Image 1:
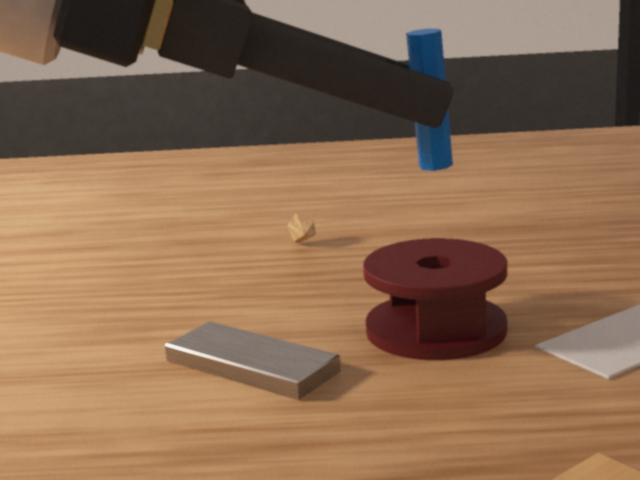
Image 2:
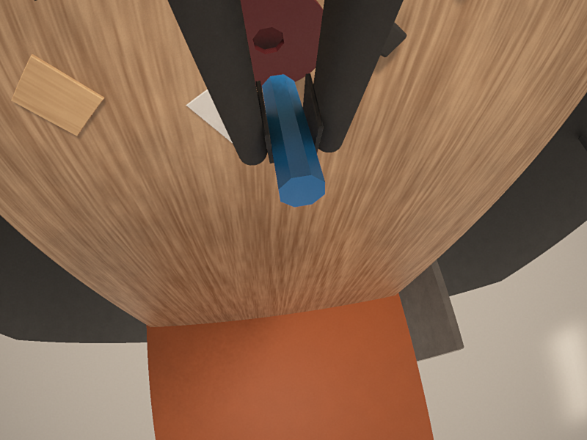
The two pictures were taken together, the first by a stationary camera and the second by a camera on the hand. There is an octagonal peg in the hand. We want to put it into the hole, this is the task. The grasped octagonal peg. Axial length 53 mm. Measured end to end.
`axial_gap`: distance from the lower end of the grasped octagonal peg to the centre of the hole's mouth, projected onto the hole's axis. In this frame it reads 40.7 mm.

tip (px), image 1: (435, 165)
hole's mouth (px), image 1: (434, 262)
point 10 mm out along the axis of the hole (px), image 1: (434, 239)
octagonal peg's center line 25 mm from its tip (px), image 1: (430, 104)
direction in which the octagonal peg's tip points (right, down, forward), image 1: [0.12, 0.93, 0.34]
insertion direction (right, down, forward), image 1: [0.05, 0.94, 0.32]
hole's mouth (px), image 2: (268, 40)
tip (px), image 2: (278, 88)
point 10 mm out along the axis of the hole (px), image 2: (270, 50)
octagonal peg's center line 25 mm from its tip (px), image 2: (287, 127)
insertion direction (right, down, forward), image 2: [-0.16, -0.85, 0.49]
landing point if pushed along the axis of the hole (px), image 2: (267, 42)
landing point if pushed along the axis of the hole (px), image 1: (437, 262)
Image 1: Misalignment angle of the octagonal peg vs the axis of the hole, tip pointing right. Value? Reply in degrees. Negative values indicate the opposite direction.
+4
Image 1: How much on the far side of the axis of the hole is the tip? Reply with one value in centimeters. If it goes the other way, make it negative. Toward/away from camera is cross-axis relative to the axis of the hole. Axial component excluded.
-0.02
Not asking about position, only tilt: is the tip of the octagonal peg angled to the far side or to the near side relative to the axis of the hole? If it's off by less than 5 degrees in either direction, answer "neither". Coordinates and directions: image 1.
neither
